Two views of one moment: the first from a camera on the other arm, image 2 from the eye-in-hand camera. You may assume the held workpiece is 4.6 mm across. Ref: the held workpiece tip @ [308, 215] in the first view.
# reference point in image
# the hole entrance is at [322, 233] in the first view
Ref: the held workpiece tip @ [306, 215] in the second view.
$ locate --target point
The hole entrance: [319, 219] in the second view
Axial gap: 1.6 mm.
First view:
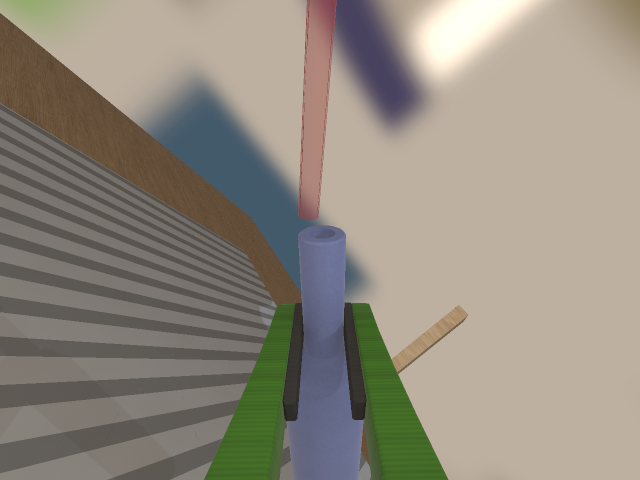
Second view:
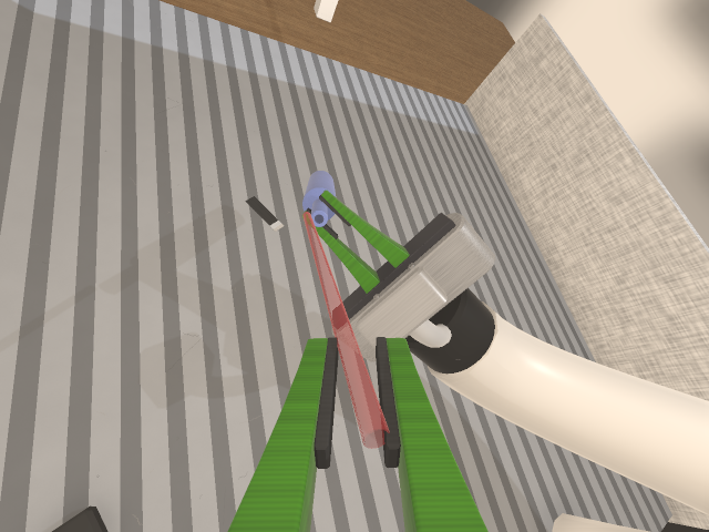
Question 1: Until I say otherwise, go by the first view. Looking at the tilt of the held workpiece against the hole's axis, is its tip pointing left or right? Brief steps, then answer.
Tip at [308, 215]
30 mm back along its center line: [318, 53]
If it were straight, that would be at [302, 55]
The difference has a component of 16.5 px right
At about 5.77 px/mm, that's 16.5 / 5.77 = 2.9 mm
Its back end leans asin(2.9 / 30) = 6° that way, so its tip points left
Final answer: Left

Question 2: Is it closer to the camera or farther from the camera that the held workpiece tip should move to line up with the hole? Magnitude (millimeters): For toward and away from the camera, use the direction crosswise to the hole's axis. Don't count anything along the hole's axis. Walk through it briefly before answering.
The first view: tip at [308, 215], hole at [322, 233]
The second view: tip at [306, 215], hole at [319, 219]
Let g be the gap along the axis, d the offset away from the first view's camera, and s the offset to the right in the first view
s ≈ -2.9 mm
In the first view it looks 4.0 mm out along the axis: 0.92 g + 0.39 d + 0.01 s = 4.0
In the second view it looks -7.0 mm across the axis (right is positive): -0.79 d + 0.61 s = -7.0
Solving: g = 1.6 mm, d = 6.6 mm
Final answer: Closer, 6.6 mm

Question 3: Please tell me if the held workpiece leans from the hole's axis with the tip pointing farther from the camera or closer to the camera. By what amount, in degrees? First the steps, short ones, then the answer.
If it were straight, the held workpiece would be seen about 71° from end-on
It's seen about 66° from end-on
Its back end leans 71 - 66 = 5° closer to the camera, so its tip points farther from the camera
Final answer: Farther, 5°
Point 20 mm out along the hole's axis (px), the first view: [320, 128]
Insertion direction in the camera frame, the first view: [0.01, 0.90, 0.45]
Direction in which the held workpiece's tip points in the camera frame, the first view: [-0.09, 0.85, 0.52]
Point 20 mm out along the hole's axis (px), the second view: [318, 229]
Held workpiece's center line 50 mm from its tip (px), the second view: [316, 245]
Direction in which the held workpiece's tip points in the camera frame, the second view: [-0.23, -0.43, 0.87]
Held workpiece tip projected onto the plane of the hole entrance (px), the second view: [307, 215]
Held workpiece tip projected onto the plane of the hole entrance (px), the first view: [308, 222]
